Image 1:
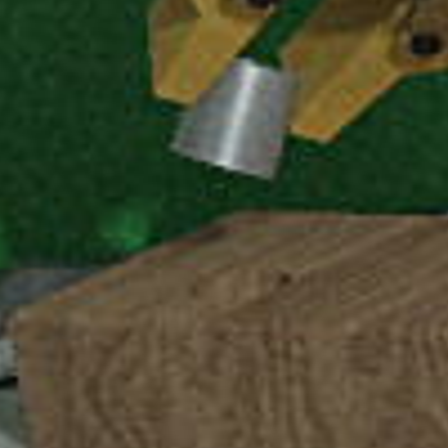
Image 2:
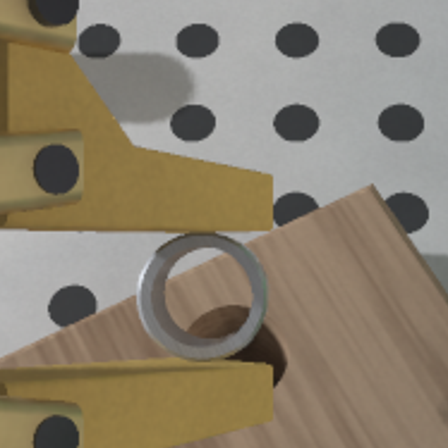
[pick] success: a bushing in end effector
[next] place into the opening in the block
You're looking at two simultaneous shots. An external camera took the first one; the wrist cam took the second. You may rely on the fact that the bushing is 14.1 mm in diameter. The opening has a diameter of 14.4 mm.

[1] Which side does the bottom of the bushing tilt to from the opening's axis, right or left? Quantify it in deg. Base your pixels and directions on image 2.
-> 3° right
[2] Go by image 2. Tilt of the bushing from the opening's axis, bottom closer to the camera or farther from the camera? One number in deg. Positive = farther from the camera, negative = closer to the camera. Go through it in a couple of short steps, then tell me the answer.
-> Bottom at (210, 293)
10 mm back along its center line: (204, 295)
If it were straight, that would be at (205, 253)
The difference has a component of 36.8 px closer to the camera
At about 7.92 px/mm, that's 36.8 / 7.92 = 4.6 mm
Its rear end leans asin(4.6 / 10) = 27° that way, so its bottom points farther from the camera
=> +27
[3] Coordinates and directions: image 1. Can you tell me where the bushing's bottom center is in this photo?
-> (221, 164)
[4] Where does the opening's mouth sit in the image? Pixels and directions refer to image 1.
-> (239, 286)
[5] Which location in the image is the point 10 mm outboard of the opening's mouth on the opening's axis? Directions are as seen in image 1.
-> (226, 217)
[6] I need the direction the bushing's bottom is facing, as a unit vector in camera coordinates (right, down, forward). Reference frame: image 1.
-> [-0.29, 0.96, 0.04]
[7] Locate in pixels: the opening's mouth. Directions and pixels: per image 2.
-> (233, 353)
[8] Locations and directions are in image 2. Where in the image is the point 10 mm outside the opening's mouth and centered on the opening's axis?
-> (230, 321)
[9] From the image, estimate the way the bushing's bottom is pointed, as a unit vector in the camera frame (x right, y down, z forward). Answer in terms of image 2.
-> [0.07, 0.00, 1.00]
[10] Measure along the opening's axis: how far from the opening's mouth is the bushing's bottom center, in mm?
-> 18.0 mm
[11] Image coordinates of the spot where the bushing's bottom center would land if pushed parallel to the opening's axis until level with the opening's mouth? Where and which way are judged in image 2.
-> (217, 353)
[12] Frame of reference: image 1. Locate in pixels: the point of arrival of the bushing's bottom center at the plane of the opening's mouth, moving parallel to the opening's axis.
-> (245, 289)
